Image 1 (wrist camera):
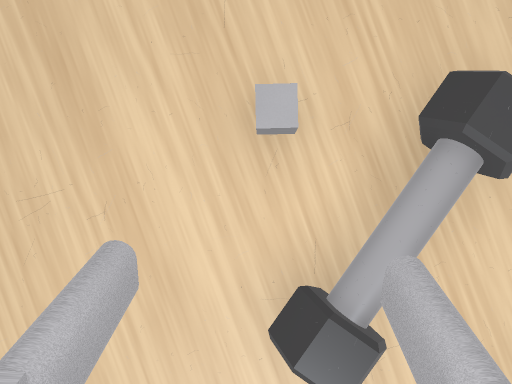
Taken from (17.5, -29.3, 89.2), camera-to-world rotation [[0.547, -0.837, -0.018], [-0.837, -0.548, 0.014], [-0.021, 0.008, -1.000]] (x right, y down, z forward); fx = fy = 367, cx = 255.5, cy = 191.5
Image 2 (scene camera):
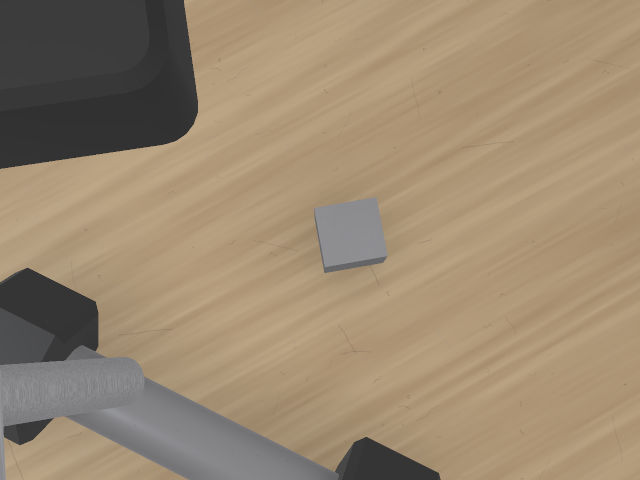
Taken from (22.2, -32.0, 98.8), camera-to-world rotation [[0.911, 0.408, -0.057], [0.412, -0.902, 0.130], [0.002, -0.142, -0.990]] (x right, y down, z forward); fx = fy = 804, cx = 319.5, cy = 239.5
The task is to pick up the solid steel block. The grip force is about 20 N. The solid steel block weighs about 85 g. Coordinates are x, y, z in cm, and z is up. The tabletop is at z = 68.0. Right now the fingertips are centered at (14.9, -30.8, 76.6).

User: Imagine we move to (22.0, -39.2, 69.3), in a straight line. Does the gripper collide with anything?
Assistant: Yes

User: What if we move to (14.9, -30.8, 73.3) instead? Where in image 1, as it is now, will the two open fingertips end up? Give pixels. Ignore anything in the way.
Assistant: (164, 252) and (357, 263)
